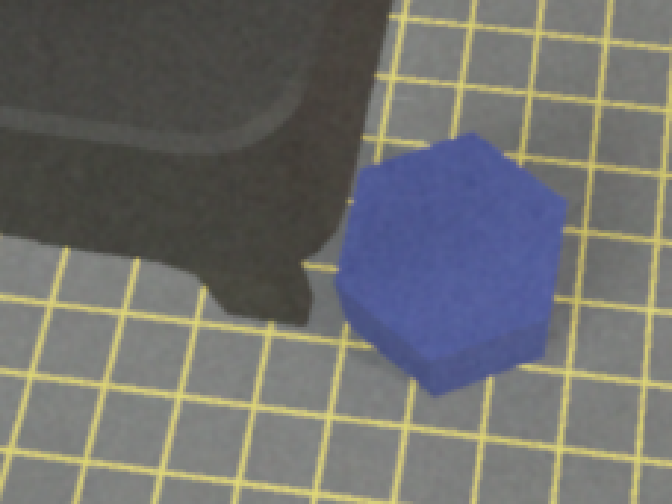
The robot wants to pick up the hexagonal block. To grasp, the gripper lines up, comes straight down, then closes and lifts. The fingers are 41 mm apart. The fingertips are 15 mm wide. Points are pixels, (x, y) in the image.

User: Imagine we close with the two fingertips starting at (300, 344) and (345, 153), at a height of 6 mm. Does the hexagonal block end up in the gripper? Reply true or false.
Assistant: false
